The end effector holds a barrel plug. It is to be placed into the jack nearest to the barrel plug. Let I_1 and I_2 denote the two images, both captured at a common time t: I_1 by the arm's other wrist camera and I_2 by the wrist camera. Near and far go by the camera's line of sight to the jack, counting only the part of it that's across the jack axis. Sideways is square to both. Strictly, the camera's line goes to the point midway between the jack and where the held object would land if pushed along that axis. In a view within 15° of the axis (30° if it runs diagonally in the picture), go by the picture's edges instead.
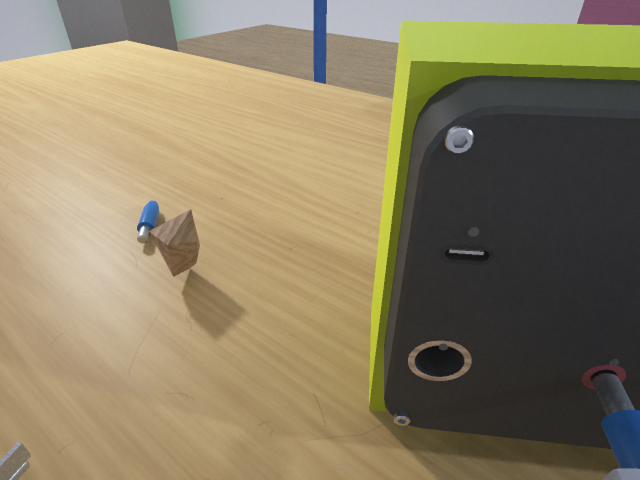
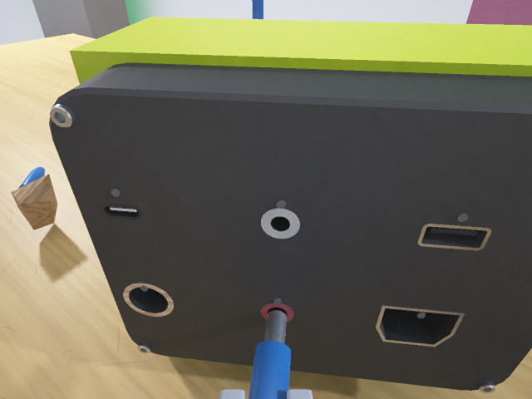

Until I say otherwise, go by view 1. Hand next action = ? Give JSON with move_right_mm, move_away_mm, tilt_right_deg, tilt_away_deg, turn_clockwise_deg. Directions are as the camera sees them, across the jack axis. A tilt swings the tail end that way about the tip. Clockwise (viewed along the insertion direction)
{"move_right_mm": 0.0, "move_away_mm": -0.1, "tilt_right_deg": 1, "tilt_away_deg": -1, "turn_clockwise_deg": 0}
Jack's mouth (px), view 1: (603,377)
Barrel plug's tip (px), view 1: (603,378)
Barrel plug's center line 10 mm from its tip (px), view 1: (623,417)
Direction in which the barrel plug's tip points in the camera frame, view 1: [0.12, -0.59, 0.80]
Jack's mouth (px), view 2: (277,313)
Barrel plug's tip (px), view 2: (277,314)
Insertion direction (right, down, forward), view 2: [0.12, -0.58, 0.81]
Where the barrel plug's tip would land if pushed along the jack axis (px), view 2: (277,313)
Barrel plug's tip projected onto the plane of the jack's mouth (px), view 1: (603,377)

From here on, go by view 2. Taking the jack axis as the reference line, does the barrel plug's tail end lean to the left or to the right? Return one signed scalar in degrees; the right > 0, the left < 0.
0

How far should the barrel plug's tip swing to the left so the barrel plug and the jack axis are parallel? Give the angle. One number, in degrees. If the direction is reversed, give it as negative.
0
